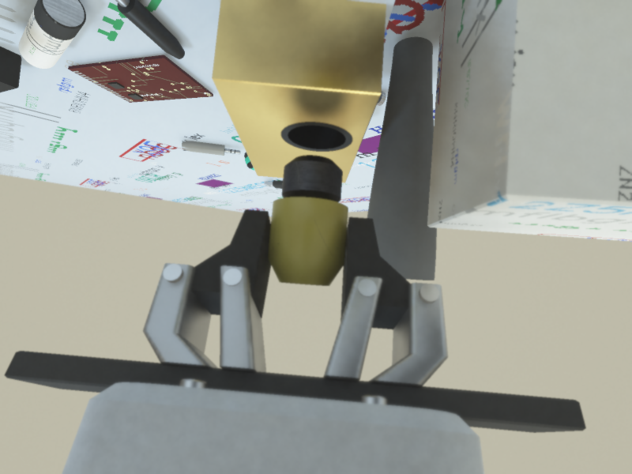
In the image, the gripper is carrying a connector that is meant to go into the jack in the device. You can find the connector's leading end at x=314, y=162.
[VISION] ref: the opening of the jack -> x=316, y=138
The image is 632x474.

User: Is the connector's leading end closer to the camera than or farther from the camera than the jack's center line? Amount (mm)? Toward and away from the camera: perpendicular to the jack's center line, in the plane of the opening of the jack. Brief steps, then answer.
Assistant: Tip at x=314, y=162, jack at x=316, y=138
Gap along the axis ≈ 8.8 mm
Pushed straight in, it lands at x=316, y=135
Its miss has a component of 2.7 px closer to the camera
Scale that way ≈ 1.29 px/mm
Offset = 2.7 / 1.29 = 2.1 mm
Answer: Closer, 2.1 mm
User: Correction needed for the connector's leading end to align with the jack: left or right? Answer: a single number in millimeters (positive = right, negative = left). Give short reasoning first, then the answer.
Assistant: Tip at x=314, y=162, jack at x=316, y=138
Gap along the axis ≈ 8.8 mm
Pushed straight in, it lands at x=316, y=135
Its miss has a component of 0.8 px left
Scale that way ≈ 3.15 px/mm
Offset = 0.8 / 3.15 = 0.3 mm
Answer: 0.3
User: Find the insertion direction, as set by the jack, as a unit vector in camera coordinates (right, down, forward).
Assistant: [0.08, -0.99, 0.11]
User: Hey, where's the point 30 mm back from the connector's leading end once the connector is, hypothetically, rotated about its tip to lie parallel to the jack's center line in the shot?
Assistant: x=306, y=258
